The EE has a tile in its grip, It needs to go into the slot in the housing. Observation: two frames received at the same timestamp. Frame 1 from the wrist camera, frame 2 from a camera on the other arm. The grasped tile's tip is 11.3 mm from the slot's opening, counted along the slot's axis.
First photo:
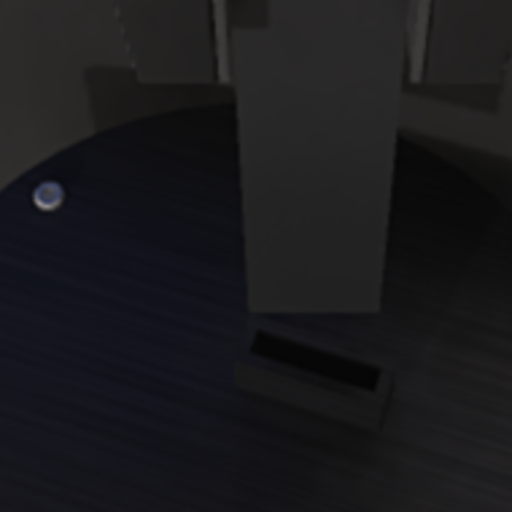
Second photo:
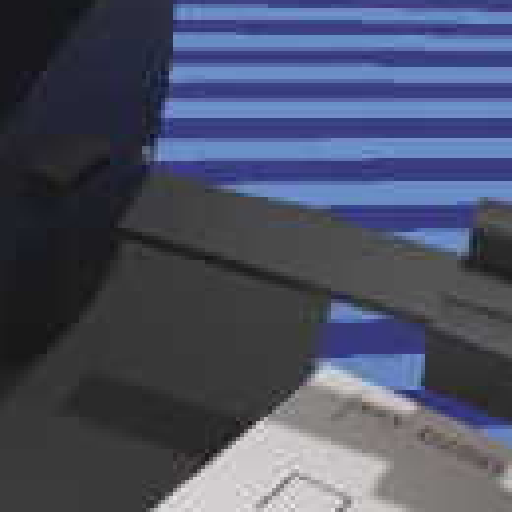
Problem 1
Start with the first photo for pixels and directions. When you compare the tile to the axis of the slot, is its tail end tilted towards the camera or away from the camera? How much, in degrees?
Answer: 0.0 degrees
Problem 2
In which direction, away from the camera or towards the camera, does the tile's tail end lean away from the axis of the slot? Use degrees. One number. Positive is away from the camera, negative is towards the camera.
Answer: 0.0
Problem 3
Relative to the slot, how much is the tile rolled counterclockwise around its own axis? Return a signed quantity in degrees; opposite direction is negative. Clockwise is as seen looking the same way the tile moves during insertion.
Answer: 18.5
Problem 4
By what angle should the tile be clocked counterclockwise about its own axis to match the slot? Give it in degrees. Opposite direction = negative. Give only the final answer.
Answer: -18.5
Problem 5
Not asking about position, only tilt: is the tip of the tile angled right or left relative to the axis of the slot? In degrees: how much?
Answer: 0.0 degrees
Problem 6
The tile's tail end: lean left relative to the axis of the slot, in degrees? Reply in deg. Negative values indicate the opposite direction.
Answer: 0.0
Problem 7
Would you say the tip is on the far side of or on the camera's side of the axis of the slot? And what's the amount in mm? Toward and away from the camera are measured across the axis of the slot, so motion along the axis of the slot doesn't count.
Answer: Far side, 4.3 mm
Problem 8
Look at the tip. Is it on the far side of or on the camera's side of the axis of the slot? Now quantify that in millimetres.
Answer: Far side, 4.3 mm
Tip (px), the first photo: (313, 302)
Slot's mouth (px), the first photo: (315, 359)
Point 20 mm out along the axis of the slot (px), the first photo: (316, 303)
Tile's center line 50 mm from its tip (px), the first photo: (317, 126)
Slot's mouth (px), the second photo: (88, 176)
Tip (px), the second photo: (136, 202)
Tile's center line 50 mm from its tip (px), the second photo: (346, 262)
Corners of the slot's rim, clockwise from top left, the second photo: (68, 185), (109, 151), (108, 169), (67, 203)
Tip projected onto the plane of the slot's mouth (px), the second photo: (91, 190)
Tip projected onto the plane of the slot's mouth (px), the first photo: (313, 334)
